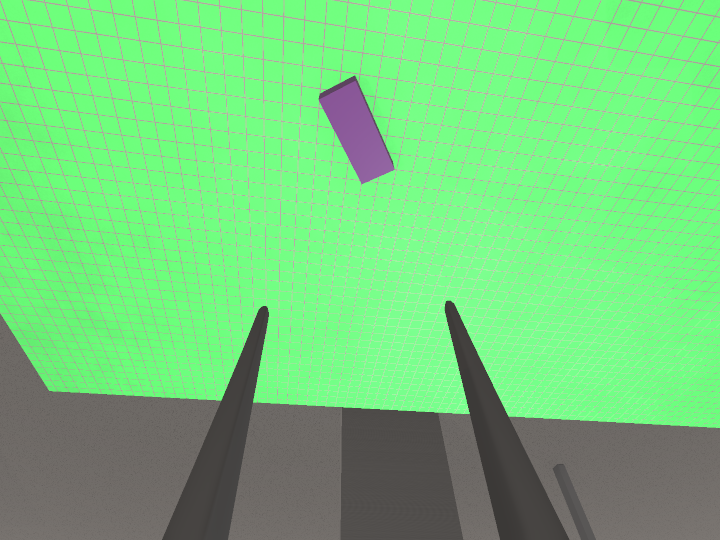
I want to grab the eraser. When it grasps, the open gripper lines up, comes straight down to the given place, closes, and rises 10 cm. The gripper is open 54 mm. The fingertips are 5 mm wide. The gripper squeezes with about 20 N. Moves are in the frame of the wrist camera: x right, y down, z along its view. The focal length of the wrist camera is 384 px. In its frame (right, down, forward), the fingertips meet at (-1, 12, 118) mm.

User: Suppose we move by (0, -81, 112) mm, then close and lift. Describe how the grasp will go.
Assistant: It's held firmly, and lifts cleanly.

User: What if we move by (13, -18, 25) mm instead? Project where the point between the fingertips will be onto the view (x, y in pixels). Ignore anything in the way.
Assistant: (393, 253)

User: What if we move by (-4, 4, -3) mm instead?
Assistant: (341, 323)
